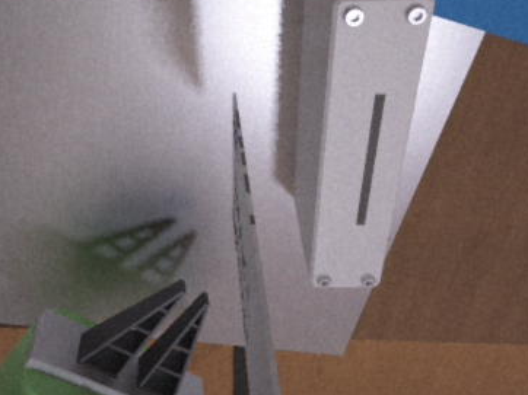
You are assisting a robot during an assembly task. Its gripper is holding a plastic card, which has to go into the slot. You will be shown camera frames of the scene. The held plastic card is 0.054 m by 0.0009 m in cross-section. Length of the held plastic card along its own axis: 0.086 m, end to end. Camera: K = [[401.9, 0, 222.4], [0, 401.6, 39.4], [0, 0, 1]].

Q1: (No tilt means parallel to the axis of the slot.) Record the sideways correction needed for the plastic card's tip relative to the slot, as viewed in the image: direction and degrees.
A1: Right, 2.9°
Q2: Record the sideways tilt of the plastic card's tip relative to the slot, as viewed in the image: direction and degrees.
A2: Left, 2.9°
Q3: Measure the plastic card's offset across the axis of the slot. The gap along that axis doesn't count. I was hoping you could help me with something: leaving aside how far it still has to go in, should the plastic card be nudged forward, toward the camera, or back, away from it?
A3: back
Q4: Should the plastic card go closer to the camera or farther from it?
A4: Farther
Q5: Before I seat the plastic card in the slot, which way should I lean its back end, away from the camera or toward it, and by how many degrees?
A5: Toward the camera, by 6.3 degrees.
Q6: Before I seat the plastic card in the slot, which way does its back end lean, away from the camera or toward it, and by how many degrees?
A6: Away from the camera, by 6.3 degrees.
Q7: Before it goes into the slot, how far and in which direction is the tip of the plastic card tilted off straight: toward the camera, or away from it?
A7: 6.3° toward the camera
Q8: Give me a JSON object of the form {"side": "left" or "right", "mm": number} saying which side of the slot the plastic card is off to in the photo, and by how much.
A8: {"side": "left", "mm": 41.6}
